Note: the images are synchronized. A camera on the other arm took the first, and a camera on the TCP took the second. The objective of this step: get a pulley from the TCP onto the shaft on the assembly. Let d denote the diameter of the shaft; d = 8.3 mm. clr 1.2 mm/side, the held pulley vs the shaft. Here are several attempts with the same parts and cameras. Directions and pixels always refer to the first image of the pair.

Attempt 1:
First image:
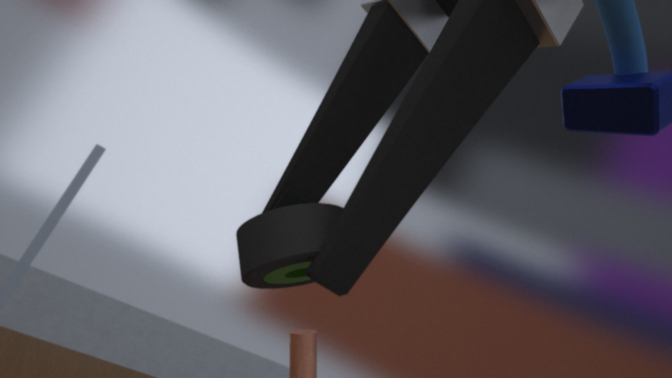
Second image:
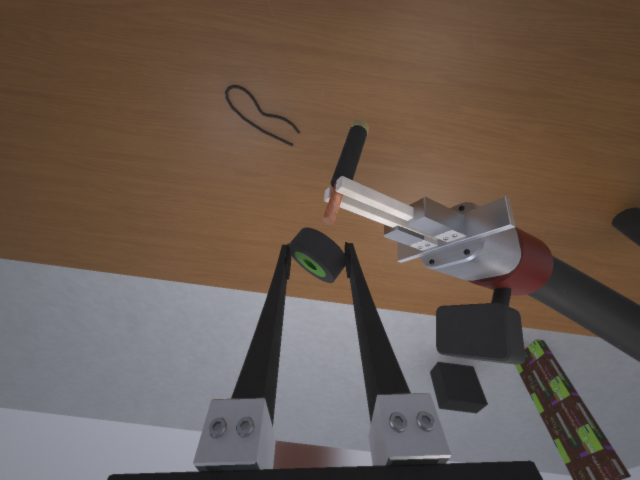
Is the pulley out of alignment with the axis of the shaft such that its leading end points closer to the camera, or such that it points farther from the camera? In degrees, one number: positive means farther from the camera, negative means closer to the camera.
-16
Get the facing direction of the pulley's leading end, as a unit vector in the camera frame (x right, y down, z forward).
[0.20, 0.89, -0.41]

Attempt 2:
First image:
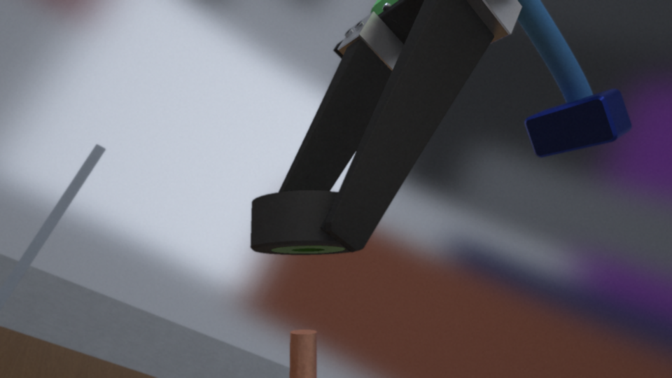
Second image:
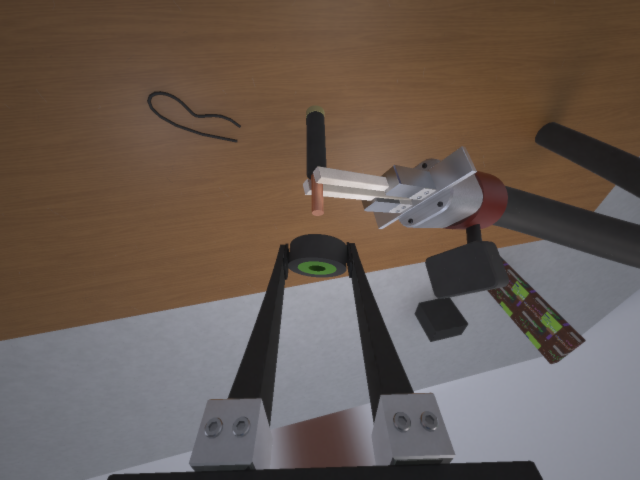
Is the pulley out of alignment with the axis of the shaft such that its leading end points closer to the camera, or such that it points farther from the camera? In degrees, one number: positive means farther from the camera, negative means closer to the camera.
-5
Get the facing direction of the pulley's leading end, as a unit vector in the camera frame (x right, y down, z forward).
[0.02, 0.97, -0.26]

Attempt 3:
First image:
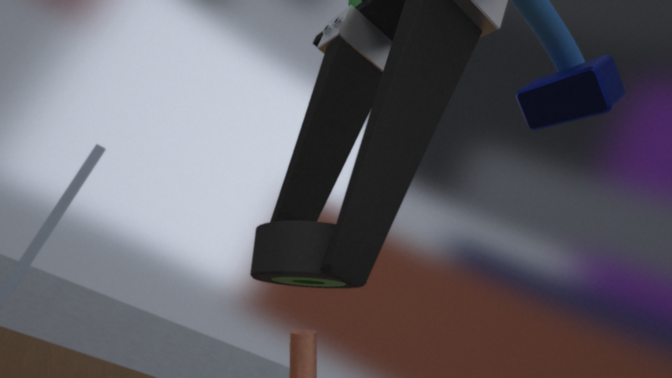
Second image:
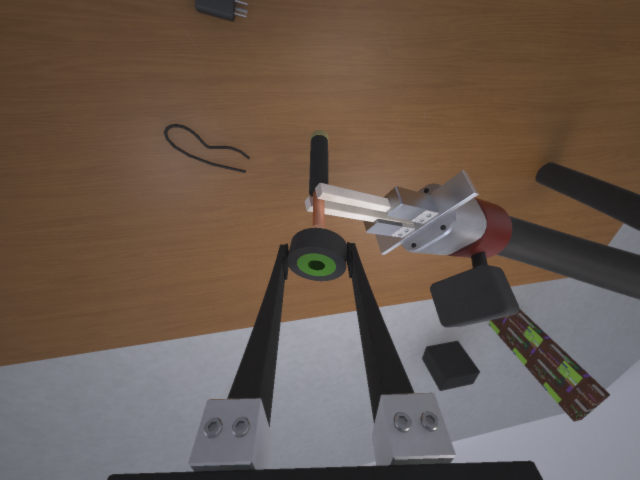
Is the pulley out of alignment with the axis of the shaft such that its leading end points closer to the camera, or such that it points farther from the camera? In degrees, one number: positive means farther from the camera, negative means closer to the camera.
-10
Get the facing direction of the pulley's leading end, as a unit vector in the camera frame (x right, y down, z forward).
[-0.06, 0.94, -0.33]
